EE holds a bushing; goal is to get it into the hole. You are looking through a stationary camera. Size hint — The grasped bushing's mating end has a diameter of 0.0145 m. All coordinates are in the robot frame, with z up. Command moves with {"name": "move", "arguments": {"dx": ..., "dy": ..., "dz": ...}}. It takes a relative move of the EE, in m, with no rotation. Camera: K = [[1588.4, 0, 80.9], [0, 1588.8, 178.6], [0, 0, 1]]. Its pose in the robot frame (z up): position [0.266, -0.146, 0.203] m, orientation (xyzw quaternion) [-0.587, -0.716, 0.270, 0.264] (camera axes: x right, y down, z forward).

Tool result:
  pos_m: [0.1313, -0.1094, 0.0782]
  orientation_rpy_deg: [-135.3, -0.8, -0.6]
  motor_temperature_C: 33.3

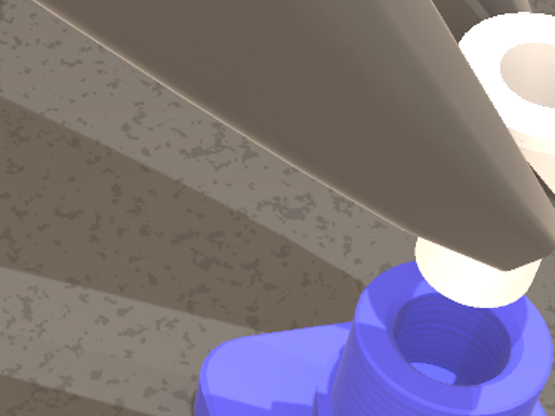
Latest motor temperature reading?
33.3 C
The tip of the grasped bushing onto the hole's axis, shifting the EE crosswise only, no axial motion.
{"name": "move", "arguments": {"dx": 0.0037, "dy": -0.0002, "dz": 0.0000}}
